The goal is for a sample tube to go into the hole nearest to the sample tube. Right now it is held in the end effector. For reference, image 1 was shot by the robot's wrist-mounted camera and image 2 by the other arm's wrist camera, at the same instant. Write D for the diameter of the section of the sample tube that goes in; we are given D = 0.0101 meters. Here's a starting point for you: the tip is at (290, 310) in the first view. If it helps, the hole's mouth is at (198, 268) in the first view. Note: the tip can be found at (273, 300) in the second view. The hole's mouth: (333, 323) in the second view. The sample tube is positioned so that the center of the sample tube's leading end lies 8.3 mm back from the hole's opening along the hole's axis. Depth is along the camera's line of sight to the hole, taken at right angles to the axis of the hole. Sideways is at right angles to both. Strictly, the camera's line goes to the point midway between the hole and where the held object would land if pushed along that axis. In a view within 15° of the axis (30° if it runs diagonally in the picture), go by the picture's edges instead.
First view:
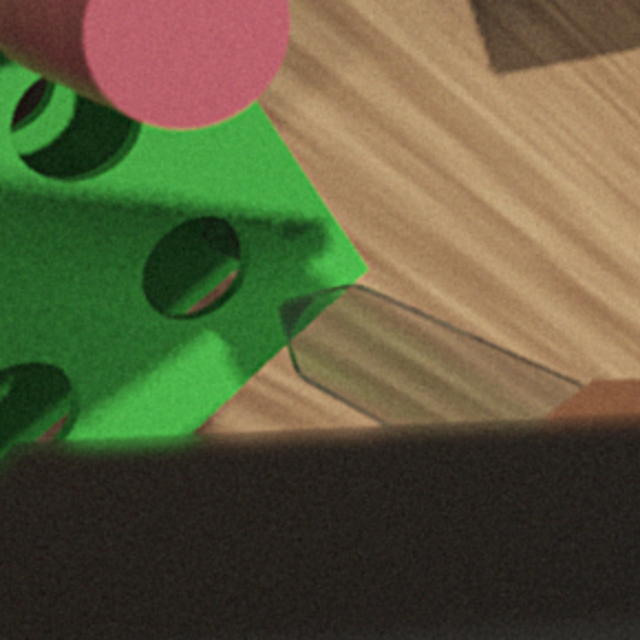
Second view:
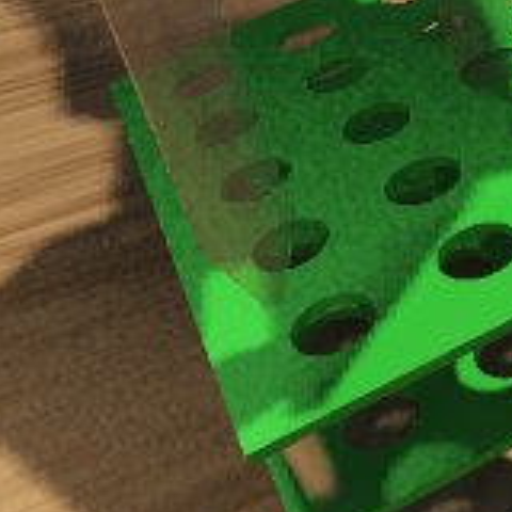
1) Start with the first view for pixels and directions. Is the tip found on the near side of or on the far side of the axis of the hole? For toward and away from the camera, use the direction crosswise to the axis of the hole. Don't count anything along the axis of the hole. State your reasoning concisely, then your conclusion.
The first view: tip at (290, 310), hole at (198, 268)
The second view: tip at (273, 300), hole at (333, 323)
Let g be the gap along the axis, d the offset away from the first view's camera, and s the offset downward in the first view
s ≈ -0.7 mm
In the first view it looks 9.1 mm out along the axis: 0.58 g + 0.81 d = 9.1
In the second view it looks 5.1 mm out along the axis: 0.8 g - 0.2 d + 0.57 s = 5.1
Solving: g = 8.2 mm, d = 5.4 mm
Final answer: Far side
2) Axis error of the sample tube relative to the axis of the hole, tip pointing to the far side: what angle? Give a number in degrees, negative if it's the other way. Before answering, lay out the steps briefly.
If it were straight, the sample tube would be seen about 40° from end-on
It's seen about 35° from end-on
Its rear end leans 40 - 35 = 5° to the near side, so its tip points to the far side
Final answer: +5
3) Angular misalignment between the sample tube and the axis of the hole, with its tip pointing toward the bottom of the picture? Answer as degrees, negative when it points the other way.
+1
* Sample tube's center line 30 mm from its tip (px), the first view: (482, 407)
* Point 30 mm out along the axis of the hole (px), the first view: (392, 374)
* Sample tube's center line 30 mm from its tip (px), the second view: (180, 55)
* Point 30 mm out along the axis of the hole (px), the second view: (230, 109)
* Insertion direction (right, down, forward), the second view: [0.28, 0.75, 0.60]
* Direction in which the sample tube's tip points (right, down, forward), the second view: [0.20, 0.80, 0.57]
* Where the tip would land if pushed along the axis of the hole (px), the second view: (300, 353)
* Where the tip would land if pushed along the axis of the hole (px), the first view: (242, 284)
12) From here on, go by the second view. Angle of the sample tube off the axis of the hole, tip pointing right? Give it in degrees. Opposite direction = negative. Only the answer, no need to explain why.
-5
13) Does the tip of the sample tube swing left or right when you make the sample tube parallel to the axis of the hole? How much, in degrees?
Right, 5°
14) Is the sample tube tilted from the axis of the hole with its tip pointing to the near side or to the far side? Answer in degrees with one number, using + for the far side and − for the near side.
-1
